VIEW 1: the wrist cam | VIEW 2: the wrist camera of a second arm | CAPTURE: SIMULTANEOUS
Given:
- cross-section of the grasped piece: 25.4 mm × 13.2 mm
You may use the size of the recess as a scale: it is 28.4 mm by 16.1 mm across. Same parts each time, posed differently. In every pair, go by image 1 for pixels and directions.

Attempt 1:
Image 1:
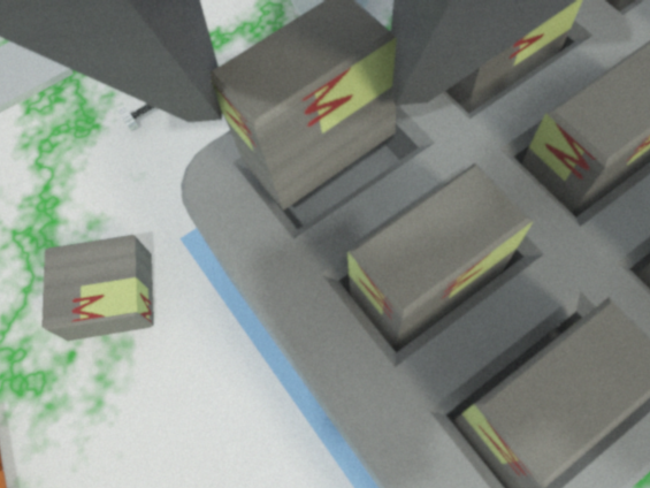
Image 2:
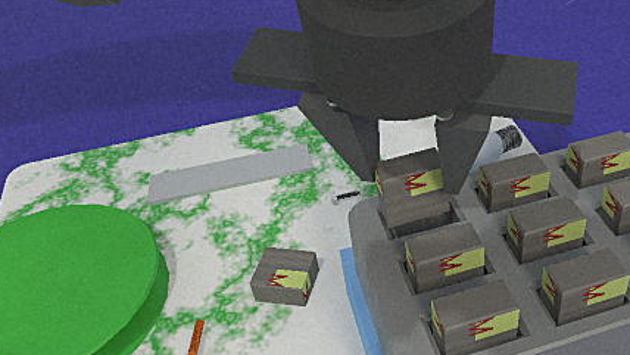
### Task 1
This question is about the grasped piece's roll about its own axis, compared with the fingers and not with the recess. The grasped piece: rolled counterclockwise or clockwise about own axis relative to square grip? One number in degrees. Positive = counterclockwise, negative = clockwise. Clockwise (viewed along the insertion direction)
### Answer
32
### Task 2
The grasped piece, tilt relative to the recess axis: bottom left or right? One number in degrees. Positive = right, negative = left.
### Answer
2
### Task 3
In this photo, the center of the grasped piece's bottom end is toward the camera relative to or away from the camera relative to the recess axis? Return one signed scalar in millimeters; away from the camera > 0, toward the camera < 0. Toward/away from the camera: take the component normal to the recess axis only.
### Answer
0.5
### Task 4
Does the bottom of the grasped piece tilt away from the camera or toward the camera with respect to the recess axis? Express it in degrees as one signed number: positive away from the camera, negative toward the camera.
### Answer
-2
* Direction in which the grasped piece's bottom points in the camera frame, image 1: [0.09, 0.38, 0.92]
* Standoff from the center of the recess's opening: 0.6 mm

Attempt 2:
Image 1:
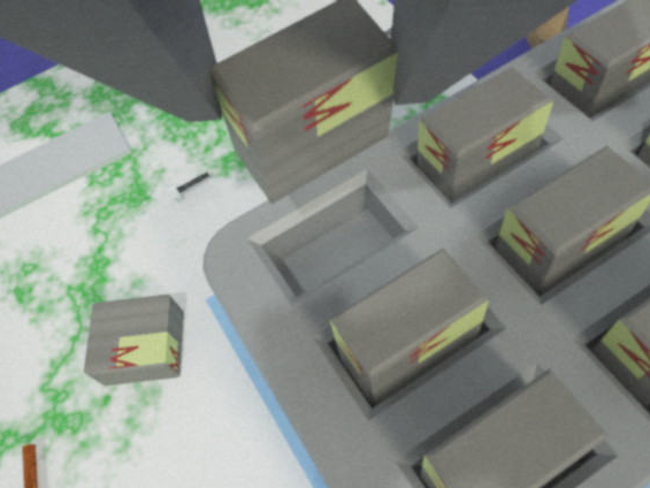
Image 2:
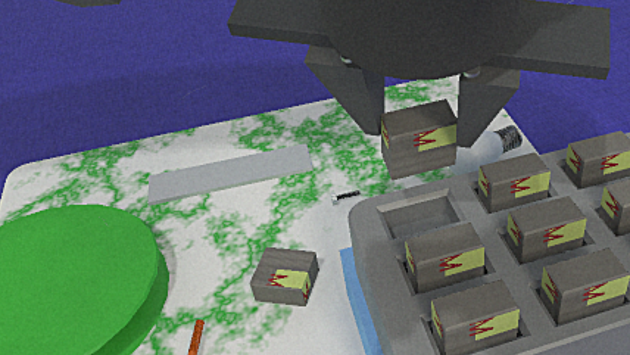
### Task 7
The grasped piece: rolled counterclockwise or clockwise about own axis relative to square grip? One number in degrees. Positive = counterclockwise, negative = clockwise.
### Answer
28
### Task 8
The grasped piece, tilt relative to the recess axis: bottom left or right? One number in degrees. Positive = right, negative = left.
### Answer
-4
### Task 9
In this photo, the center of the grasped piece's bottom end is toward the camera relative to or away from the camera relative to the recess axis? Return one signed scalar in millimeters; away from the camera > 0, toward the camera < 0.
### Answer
4.8
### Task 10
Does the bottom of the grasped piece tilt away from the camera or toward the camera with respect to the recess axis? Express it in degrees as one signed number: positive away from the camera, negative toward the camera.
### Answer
10
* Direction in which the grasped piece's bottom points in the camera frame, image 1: [0.01, 0.32, 0.95]
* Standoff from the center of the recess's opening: 23.3 mm

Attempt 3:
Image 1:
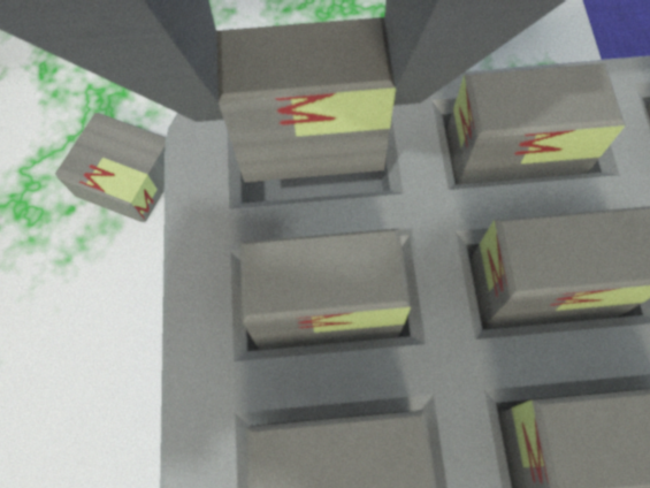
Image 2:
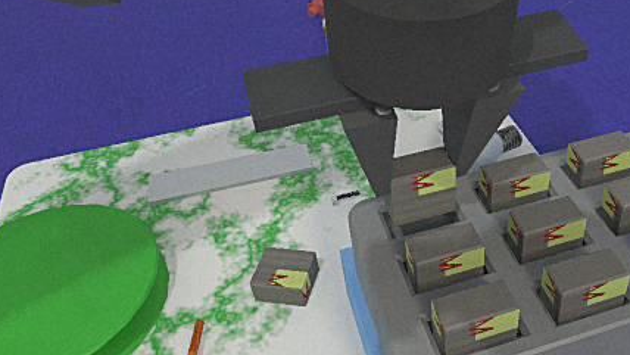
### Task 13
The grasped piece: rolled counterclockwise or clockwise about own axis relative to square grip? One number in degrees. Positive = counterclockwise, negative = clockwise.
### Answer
0
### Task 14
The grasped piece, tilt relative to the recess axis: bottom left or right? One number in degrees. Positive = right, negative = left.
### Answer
0
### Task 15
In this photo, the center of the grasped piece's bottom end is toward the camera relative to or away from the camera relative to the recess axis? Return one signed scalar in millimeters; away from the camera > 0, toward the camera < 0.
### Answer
0.0
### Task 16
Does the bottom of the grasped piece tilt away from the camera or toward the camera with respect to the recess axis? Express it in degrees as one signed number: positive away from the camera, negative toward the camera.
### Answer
0
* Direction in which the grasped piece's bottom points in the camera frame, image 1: [0.01, 0.34, 0.94]
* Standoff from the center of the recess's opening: 2.5 mm

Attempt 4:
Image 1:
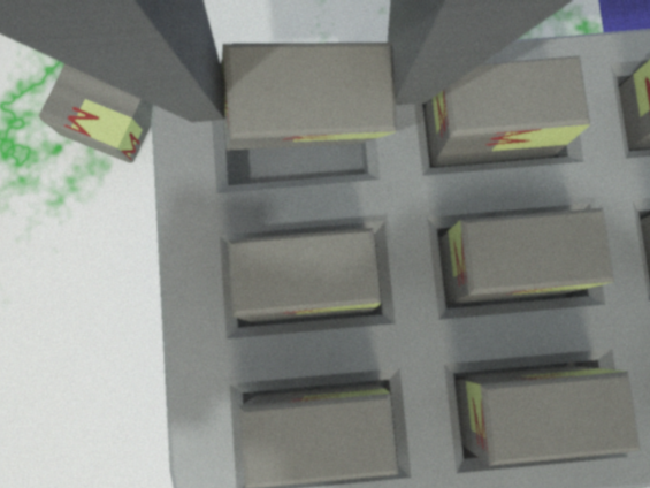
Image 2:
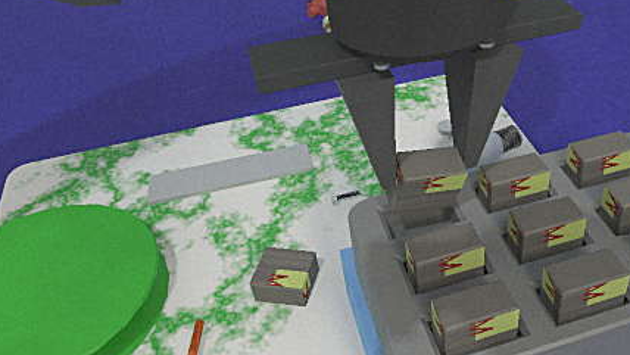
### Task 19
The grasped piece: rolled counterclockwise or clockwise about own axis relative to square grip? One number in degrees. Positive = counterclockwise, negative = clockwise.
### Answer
-2
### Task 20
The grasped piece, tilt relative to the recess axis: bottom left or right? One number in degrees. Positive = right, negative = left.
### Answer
-9
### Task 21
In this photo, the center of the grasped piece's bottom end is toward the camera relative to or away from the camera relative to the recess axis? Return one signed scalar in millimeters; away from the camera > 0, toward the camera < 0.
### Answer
2.8
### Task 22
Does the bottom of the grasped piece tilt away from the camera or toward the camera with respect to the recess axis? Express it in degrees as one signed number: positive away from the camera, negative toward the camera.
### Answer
17
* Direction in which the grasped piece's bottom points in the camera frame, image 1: [-0.21, -0.15, 0.97]
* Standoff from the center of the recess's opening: 5.9 mm
